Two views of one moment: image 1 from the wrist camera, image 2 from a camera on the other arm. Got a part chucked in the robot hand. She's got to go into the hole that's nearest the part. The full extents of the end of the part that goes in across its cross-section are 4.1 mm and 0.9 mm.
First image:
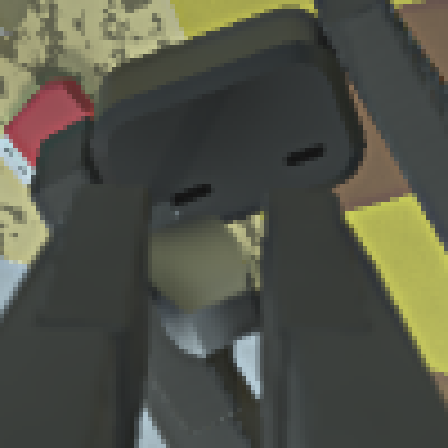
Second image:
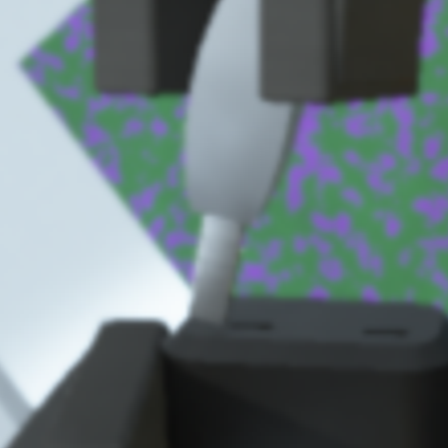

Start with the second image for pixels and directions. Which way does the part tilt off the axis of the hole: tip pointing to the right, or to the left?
Left

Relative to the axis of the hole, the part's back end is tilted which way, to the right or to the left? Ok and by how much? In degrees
12° right

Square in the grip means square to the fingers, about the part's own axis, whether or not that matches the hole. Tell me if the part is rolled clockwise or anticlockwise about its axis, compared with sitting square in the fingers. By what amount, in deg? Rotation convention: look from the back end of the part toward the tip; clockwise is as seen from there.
Can't tell exactly from this view: probably between 14° anticlockwise and 44° anticlockwise. I'd look again from closer, or from another side.

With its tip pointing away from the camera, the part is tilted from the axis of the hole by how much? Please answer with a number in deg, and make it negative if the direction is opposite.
3

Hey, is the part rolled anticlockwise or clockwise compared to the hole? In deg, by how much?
Can't tell exactly from this view: somewhere between 13° clockwise and 17° anticlockwise. I'd look again from closer, or from another side.

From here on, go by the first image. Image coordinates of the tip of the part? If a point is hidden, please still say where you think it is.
(153, 210)

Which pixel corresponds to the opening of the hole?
(191, 194)

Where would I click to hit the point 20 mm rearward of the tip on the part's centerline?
(194, 273)

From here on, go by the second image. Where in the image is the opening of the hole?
(252, 326)

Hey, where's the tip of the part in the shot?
(206, 318)

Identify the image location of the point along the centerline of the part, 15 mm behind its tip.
(234, 171)

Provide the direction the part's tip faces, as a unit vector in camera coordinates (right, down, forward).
[-0.22, 0.91, 0.34]

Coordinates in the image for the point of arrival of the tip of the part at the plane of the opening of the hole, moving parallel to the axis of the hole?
(206, 324)

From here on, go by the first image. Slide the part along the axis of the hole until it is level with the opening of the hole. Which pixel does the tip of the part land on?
(153, 208)

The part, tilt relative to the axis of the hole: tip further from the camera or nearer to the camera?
Further

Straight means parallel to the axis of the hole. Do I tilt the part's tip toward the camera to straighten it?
Yes.
